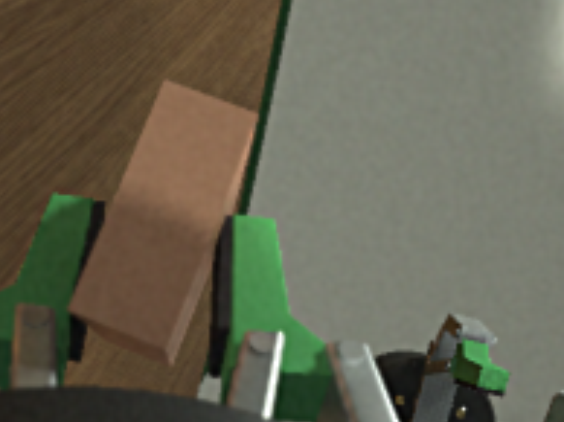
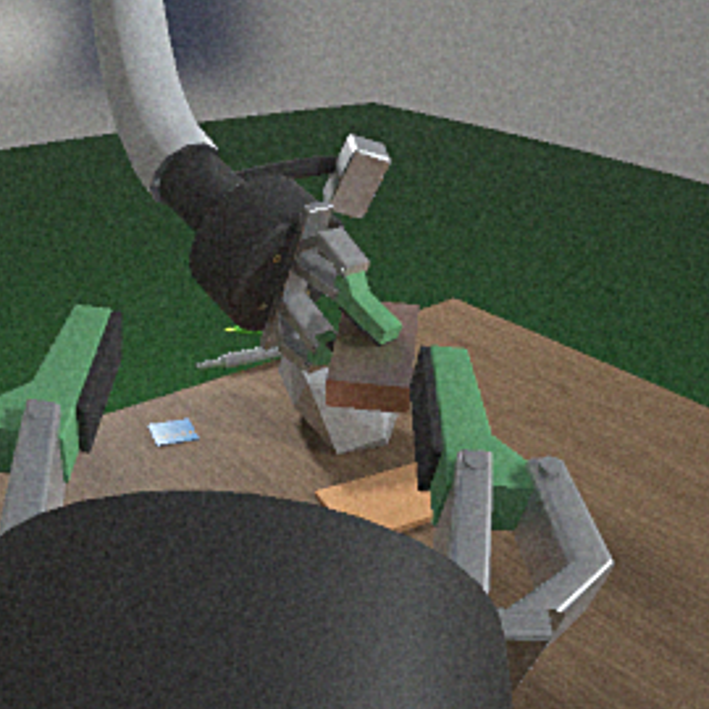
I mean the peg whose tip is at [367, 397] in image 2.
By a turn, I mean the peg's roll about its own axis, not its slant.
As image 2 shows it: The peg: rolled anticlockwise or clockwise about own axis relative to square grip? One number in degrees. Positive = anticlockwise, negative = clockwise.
+15
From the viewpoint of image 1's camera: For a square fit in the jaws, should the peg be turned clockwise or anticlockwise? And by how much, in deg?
Anticlockwise, 15°
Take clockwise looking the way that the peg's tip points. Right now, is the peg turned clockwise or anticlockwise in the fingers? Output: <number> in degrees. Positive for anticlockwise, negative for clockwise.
-15
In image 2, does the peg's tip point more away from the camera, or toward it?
Toward
